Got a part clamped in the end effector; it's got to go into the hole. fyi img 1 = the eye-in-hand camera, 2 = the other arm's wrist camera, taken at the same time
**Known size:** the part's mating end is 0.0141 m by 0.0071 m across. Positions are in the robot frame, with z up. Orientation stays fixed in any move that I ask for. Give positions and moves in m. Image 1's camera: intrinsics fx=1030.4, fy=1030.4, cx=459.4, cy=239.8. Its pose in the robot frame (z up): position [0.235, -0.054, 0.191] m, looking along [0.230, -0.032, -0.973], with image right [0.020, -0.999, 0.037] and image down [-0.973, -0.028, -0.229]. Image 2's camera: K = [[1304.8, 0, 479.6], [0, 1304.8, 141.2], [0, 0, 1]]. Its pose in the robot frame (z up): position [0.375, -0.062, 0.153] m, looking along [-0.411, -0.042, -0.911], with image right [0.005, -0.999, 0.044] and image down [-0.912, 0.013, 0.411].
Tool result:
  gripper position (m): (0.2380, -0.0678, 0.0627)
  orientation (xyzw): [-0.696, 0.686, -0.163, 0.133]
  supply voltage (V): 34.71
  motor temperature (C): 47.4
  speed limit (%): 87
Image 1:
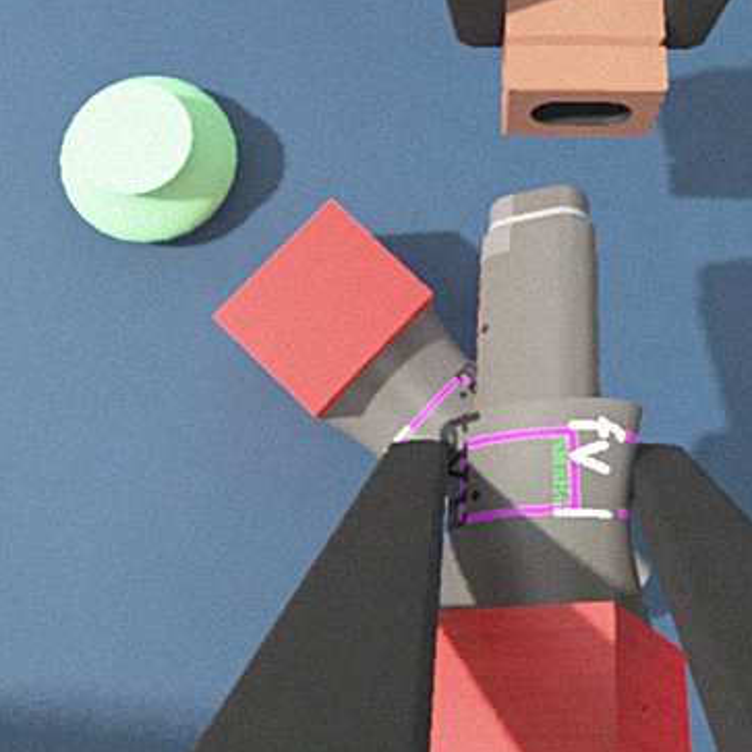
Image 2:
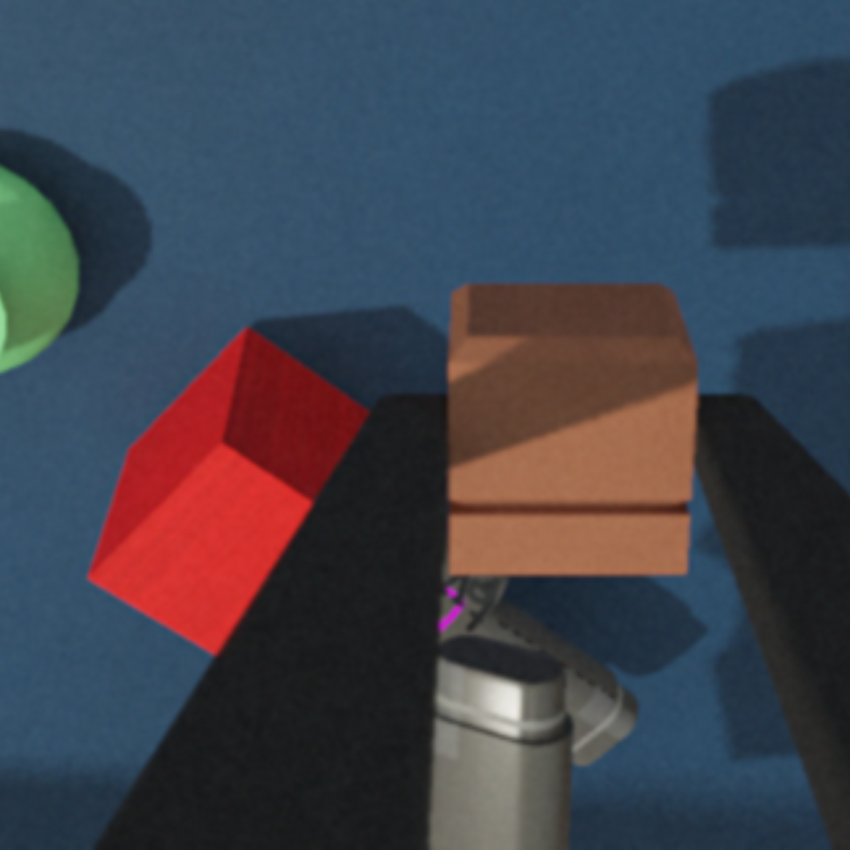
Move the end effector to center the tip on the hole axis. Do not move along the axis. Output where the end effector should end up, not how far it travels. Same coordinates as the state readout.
(0.2379, -0.0741, 0.0619)
